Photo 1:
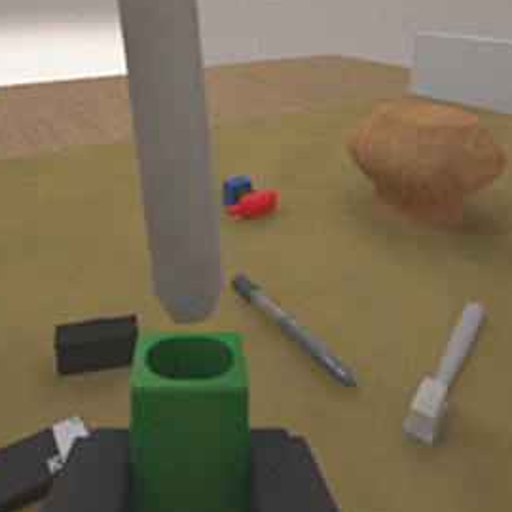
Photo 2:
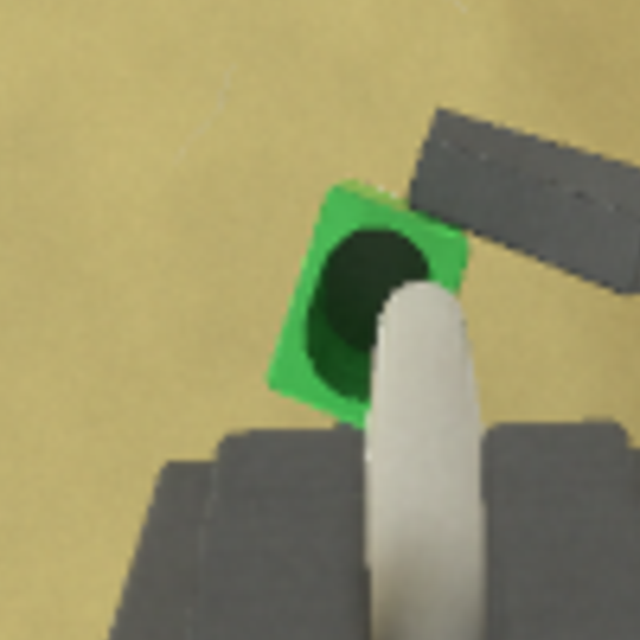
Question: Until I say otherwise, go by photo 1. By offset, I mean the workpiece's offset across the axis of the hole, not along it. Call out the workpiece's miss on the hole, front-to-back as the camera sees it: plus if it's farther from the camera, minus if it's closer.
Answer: -4.1 mm
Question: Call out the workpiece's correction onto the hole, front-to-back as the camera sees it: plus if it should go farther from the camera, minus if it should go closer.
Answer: +4.1 mm
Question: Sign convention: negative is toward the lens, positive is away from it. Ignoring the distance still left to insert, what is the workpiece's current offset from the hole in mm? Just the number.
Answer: -4.1
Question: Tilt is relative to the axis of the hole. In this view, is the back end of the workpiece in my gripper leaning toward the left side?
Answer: Yes
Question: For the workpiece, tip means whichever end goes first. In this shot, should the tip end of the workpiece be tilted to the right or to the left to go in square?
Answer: It should be tilted to the left.
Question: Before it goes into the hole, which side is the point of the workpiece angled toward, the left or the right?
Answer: It's angled toward the right.
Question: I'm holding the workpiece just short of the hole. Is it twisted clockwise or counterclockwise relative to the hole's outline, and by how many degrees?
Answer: Counterclockwise, 9 degrees.
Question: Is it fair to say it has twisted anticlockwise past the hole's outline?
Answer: Yes
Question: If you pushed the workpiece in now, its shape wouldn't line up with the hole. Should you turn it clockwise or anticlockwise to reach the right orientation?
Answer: Turn it clockwise.
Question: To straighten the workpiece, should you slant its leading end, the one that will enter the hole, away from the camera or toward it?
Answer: toward
